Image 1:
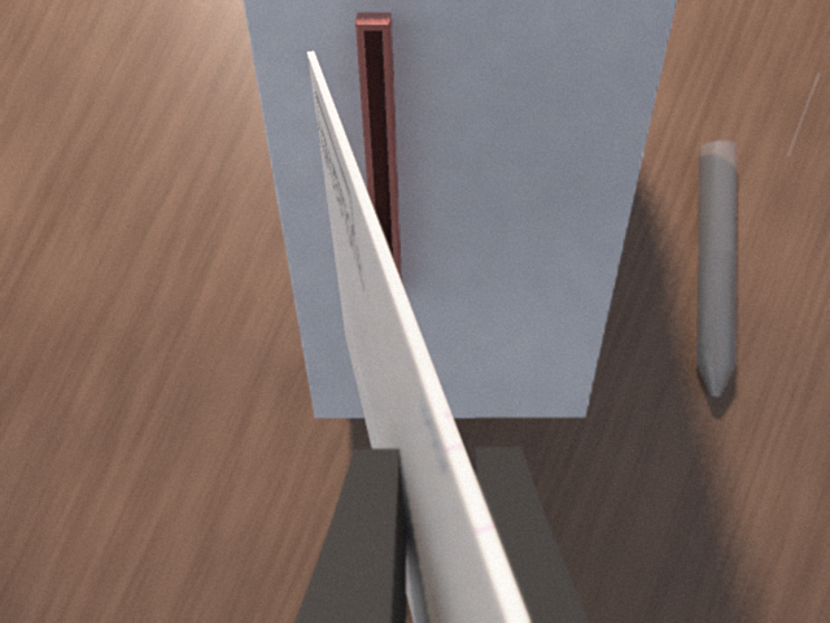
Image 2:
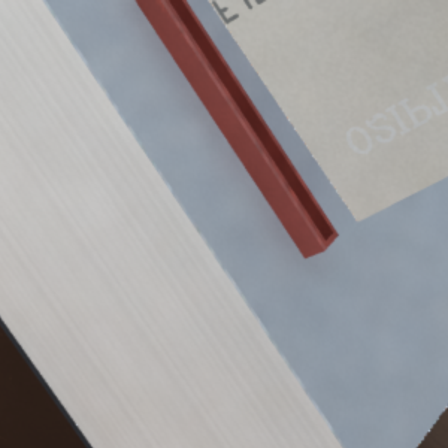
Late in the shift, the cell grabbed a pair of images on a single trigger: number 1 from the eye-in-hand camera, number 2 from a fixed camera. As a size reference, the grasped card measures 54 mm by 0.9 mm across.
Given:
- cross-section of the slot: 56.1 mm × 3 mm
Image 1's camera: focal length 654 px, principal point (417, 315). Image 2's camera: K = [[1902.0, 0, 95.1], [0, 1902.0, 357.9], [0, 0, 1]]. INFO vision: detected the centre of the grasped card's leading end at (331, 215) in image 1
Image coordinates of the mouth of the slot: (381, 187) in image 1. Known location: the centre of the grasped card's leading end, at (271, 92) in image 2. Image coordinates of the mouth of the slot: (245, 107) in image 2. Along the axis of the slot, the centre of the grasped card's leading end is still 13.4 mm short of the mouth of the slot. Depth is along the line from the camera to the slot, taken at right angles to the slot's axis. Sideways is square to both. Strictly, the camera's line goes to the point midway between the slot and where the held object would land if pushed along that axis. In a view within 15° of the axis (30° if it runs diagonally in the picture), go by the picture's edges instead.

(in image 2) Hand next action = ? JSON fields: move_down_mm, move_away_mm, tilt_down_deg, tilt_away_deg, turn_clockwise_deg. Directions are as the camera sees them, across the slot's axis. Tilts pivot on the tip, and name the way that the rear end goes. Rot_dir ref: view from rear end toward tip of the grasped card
{"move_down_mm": 0.4, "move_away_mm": 8.0, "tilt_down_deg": 4, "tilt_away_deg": -14, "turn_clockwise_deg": 1}

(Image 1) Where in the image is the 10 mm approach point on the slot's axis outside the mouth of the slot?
(378, 215)

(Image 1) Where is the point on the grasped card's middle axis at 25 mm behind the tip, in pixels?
(355, 302)

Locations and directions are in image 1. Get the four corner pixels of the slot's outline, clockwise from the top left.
(363, 30), (382, 30), (395, 304), (381, 304)

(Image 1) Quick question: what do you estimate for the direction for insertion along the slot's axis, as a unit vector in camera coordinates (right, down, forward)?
[0.01, -0.64, 0.77]

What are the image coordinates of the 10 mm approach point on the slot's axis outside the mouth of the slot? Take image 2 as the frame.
(285, 88)

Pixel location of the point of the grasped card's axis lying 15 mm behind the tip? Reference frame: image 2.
(343, 51)

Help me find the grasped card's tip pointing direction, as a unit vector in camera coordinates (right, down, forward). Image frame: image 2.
[-0.74, 0.37, 0.57]

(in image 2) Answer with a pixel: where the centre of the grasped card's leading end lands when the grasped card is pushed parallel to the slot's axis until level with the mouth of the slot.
(217, 118)

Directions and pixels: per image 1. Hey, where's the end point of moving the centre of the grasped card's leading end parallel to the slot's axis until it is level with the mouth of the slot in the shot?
(339, 177)

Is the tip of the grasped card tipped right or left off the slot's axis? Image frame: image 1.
Left

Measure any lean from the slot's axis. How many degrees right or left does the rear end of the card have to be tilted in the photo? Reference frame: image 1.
13.6° left.
